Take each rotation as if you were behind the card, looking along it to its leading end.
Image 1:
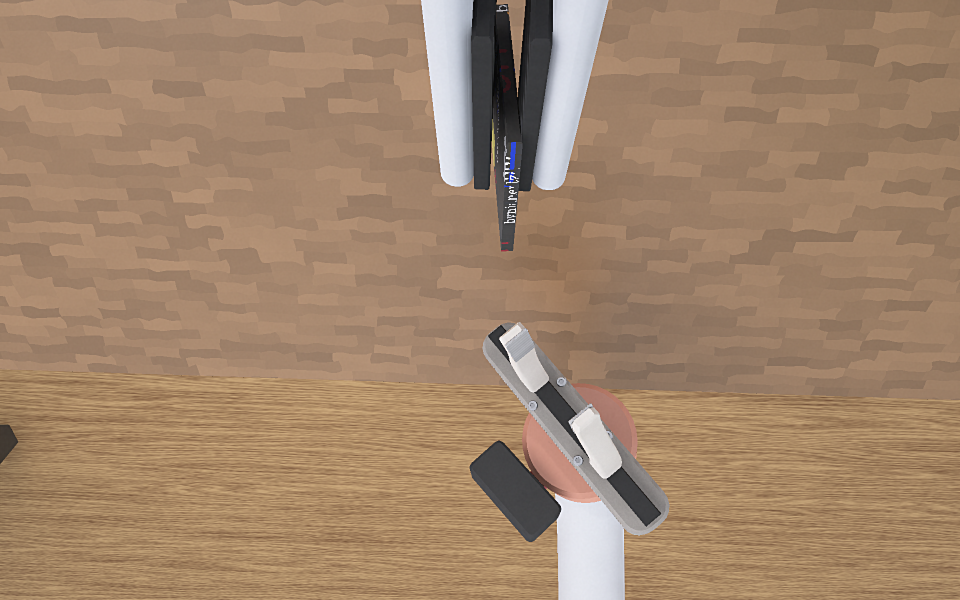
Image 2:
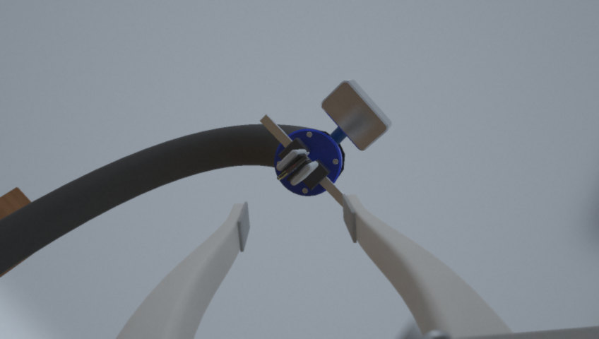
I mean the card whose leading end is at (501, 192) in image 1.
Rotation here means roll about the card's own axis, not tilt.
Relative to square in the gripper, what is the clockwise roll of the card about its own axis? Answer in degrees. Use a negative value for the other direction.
-6

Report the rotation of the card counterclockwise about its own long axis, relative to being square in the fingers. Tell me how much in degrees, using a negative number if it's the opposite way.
6
